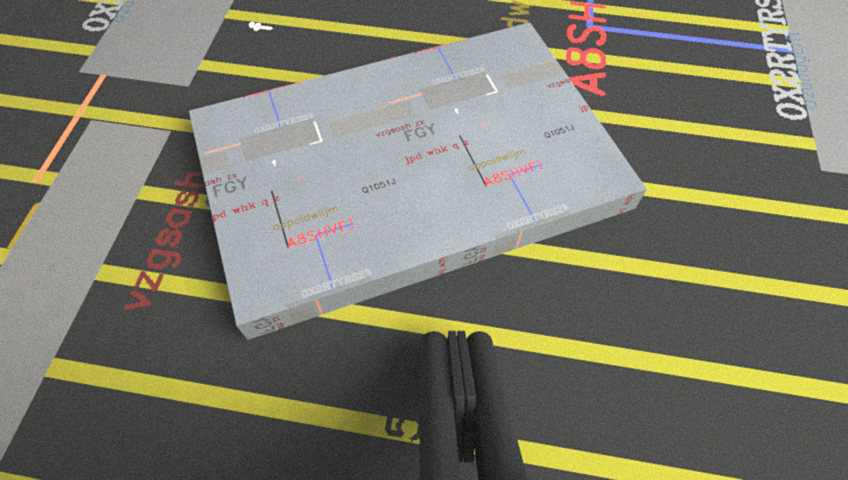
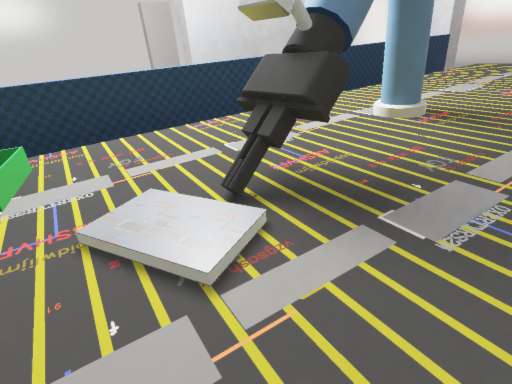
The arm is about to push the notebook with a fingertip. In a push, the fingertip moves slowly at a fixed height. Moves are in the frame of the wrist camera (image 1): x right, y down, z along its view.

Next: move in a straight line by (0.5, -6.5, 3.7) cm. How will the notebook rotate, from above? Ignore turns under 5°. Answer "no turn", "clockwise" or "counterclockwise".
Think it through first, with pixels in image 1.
The push goes from (455, 358) to (462, 152).
In image 1, it goes mostly up.
The center of mass is at (408, 158).
The push's line passes right of the center of mass.
Pushing up, right of the center of mass, turns it counterclockwise.
Answer: counterclockwise
